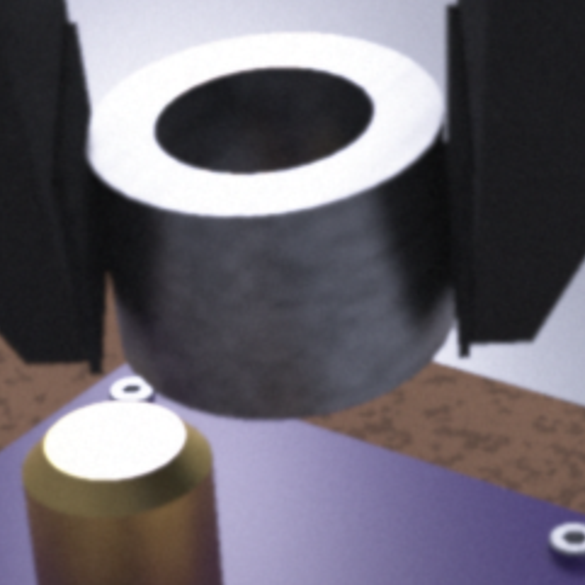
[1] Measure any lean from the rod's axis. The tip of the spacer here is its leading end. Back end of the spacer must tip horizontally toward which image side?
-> Right

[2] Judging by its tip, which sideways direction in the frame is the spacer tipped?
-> Right

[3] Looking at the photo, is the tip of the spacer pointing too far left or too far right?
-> It's pointing too far right.

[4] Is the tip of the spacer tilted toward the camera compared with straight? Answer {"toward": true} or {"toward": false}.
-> {"toward": false}

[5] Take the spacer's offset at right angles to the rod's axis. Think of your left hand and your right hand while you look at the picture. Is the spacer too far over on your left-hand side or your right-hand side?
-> It's too far over on the right-hand side.

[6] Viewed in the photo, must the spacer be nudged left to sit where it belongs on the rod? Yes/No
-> Yes
